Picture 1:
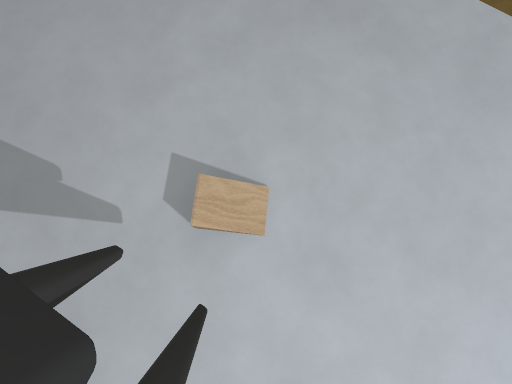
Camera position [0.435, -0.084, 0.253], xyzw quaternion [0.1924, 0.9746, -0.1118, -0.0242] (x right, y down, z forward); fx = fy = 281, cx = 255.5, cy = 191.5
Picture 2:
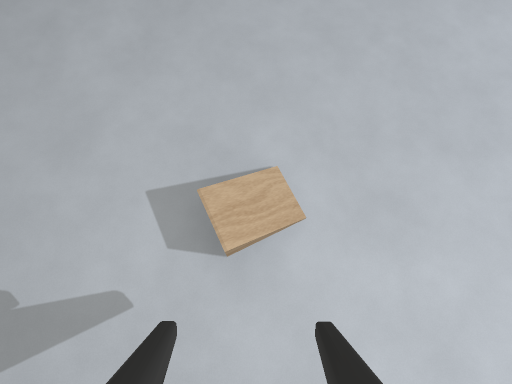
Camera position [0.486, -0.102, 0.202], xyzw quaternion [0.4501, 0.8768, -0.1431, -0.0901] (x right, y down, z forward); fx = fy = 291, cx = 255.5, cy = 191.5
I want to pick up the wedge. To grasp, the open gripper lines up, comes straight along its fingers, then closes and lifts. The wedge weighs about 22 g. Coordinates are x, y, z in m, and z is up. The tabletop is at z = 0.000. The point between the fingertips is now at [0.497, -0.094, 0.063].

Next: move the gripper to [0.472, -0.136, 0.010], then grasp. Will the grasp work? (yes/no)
no
